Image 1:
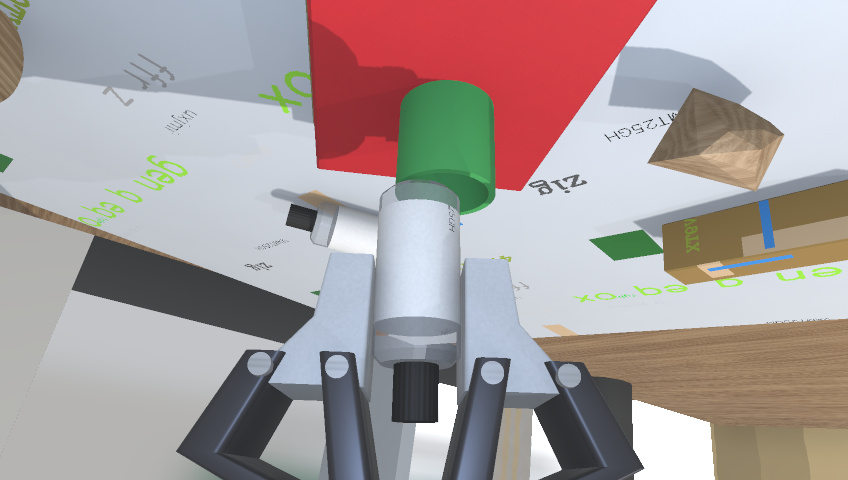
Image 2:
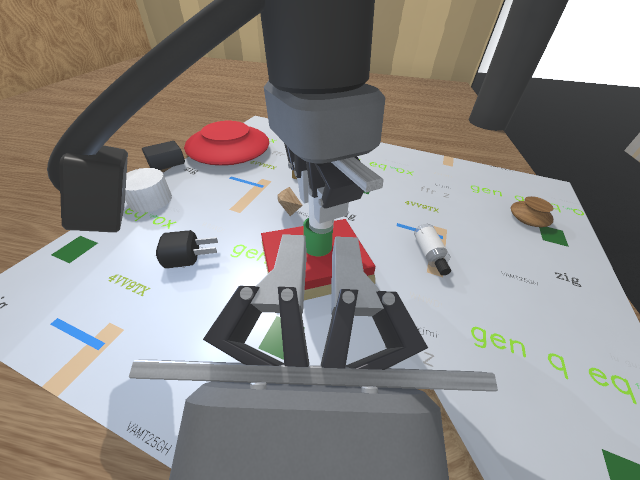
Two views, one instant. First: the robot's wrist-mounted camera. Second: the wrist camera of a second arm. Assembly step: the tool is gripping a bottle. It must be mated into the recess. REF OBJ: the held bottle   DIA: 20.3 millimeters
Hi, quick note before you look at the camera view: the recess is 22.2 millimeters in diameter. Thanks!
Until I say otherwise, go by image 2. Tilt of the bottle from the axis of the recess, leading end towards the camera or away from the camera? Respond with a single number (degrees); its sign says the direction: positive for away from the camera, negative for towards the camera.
-1
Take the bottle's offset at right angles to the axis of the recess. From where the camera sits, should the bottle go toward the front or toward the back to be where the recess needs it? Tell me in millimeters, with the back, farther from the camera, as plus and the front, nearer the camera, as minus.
+5.9 mm
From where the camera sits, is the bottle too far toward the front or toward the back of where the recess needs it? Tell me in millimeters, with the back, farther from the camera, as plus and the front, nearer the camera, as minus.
-5.9 mm
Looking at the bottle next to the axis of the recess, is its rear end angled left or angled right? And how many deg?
0°
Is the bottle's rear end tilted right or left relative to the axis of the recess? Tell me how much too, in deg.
0°
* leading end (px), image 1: [419, 194]
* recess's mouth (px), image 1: [445, 194]
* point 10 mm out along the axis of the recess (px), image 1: [444, 230]
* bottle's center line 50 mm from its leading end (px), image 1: [415, 398]
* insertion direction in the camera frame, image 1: [0.04, -0.92, 0.39]
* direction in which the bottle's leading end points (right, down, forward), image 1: [0.01, -0.92, 0.38]
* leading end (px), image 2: [321, 228]
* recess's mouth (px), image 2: [318, 224]
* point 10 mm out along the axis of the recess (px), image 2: [318, 214]
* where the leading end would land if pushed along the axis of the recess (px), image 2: [321, 228]
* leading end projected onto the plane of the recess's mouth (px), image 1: [419, 193]
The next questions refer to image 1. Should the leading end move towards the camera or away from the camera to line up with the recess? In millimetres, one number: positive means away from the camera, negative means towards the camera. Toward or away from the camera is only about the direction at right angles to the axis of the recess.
0.0
